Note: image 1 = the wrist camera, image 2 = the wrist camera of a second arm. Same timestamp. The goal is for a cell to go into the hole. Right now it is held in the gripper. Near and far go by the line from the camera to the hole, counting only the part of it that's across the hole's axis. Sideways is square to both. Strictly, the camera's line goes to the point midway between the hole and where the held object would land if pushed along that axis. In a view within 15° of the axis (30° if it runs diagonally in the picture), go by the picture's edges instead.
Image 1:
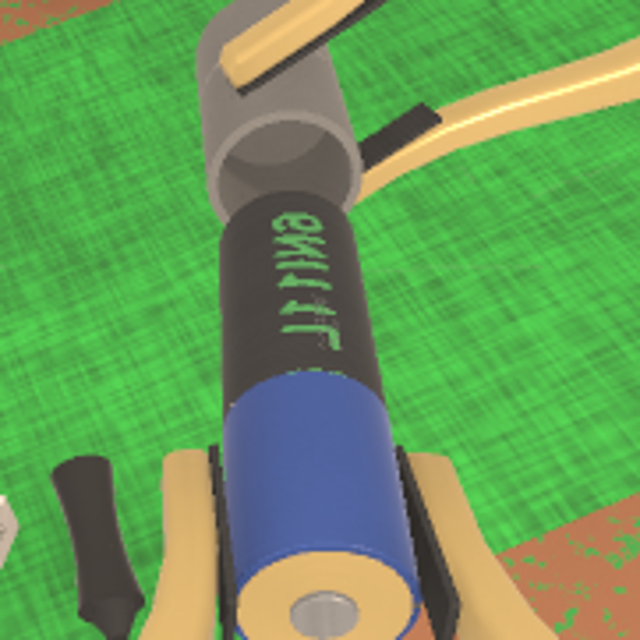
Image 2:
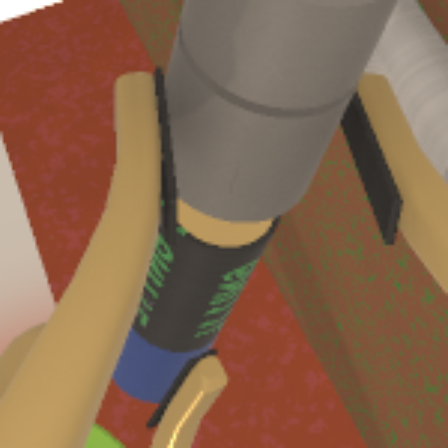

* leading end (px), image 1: [286, 248]
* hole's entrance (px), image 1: [284, 181]
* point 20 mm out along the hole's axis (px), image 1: [298, 250]
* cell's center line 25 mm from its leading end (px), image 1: [297, 350]
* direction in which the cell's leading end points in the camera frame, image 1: [0.05, -0.65, 0.75]
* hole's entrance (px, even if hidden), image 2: [231, 150]
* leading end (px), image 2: [221, 194]
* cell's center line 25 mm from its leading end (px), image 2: [191, 262]
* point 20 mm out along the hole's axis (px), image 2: [206, 218]
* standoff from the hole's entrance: 15.6 mm
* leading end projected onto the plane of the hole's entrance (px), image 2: [241, 140]
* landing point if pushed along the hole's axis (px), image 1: [277, 195]
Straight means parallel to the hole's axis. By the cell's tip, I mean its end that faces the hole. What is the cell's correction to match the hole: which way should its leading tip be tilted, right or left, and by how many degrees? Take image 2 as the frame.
Left, 1.9 degrees
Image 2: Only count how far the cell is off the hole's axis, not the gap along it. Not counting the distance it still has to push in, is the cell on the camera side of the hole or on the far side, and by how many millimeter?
On the far side, 2.6 mm.
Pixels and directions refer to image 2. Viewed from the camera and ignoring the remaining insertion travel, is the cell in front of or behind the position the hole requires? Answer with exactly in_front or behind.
behind
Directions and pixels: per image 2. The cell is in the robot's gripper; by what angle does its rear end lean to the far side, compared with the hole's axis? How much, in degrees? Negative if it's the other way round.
+1.7
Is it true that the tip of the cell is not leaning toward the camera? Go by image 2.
No
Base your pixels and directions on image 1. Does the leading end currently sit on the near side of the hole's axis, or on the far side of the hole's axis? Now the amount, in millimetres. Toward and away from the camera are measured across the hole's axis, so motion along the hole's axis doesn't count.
2.2 mm to the far side
